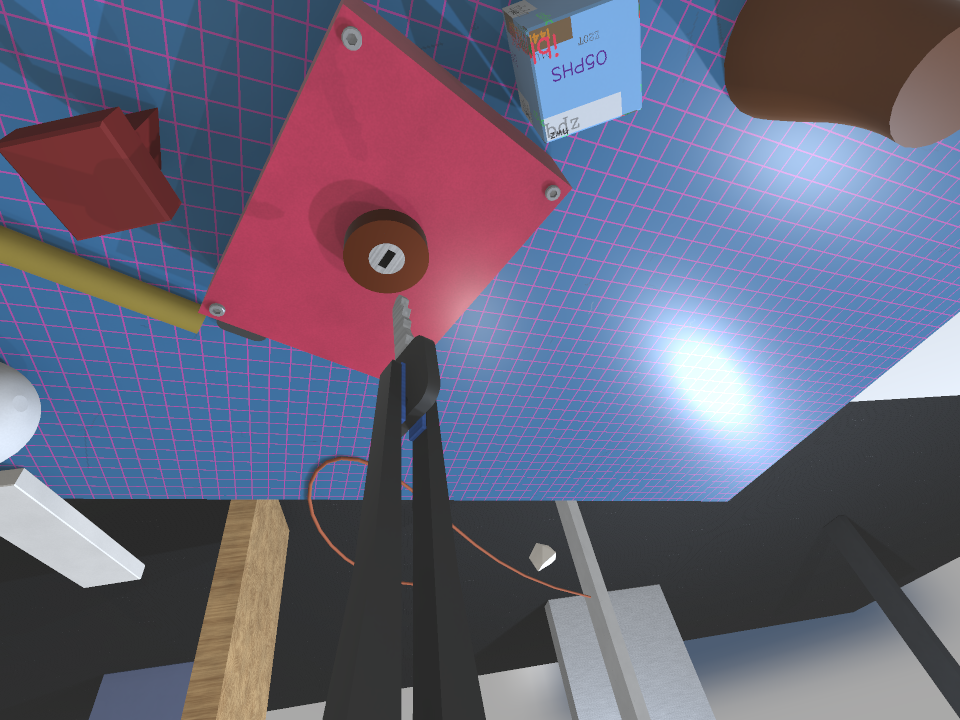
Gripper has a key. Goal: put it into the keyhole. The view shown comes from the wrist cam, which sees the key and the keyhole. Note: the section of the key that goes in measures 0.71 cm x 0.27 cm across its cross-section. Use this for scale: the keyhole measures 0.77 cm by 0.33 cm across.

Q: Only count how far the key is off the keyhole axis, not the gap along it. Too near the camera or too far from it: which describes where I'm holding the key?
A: Too near the camera.
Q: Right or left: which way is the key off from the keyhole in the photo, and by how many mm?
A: Right, 4.0 mm
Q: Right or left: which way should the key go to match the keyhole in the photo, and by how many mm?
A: Left, 4.0 mm
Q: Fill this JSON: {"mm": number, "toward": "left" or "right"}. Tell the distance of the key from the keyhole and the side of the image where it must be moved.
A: {"mm": 4.0, "toward": "left"}
